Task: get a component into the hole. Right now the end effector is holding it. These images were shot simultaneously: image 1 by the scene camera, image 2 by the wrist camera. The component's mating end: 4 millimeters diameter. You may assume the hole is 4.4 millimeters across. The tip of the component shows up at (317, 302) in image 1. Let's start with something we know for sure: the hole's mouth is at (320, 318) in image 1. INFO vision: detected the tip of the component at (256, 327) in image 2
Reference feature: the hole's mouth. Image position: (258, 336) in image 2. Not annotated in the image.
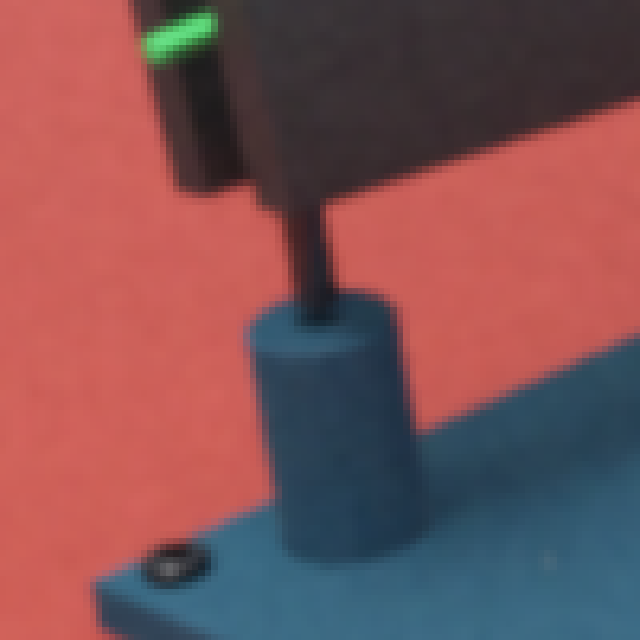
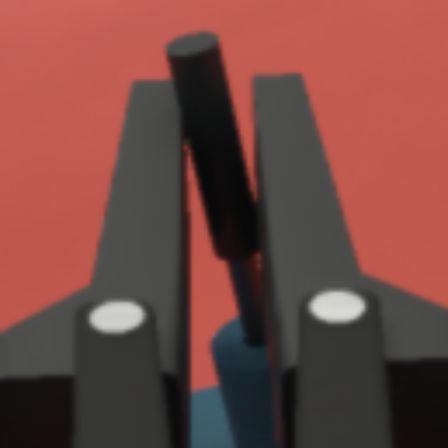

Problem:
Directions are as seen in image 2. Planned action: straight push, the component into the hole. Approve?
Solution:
Yes. It's lined up and straight, so push it straight in.

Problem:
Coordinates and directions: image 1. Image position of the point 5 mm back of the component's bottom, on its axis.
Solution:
(308, 247)

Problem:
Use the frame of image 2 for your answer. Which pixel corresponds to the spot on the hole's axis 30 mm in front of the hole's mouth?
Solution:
(212, 134)

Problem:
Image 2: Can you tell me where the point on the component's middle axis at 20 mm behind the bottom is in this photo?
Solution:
(226, 194)

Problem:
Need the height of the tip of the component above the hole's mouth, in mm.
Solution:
1.5

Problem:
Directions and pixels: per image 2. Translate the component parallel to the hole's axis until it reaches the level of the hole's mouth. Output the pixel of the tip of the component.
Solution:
(259, 336)

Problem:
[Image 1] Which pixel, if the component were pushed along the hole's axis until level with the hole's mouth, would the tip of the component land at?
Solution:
(320, 318)
